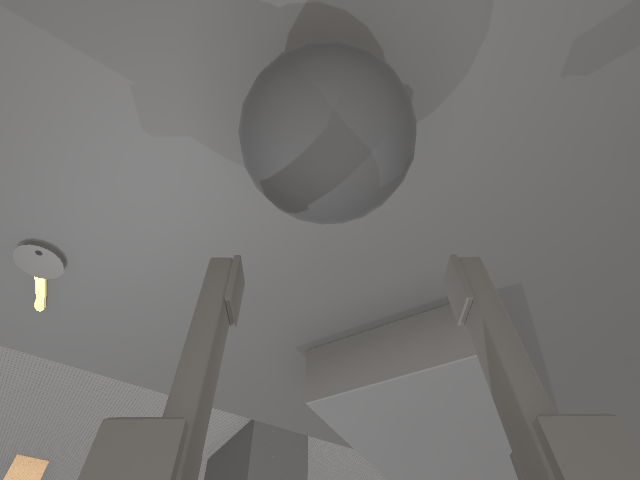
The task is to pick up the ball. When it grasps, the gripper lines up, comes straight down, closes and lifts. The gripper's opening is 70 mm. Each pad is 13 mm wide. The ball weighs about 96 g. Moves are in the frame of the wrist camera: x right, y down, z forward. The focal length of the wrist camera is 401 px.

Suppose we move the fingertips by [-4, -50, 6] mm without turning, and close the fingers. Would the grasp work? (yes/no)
yes

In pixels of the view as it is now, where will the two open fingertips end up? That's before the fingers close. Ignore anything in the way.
[234, 127] and [428, 127]
